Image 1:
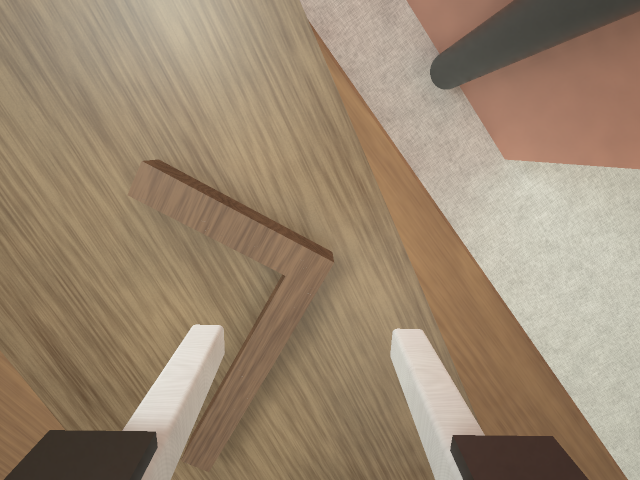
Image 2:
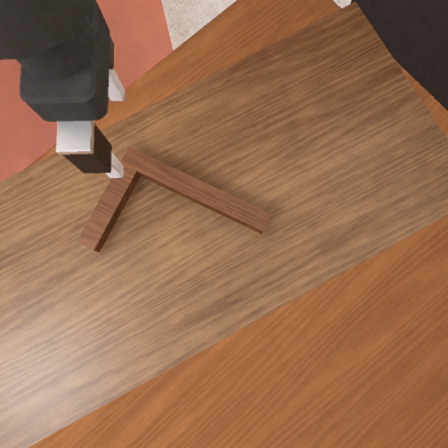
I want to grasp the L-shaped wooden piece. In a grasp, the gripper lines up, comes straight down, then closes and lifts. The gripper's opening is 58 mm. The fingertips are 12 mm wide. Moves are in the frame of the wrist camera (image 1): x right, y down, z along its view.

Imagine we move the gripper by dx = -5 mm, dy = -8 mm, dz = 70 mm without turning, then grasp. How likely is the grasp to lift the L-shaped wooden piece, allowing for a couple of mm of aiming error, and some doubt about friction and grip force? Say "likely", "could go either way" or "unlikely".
could go either way
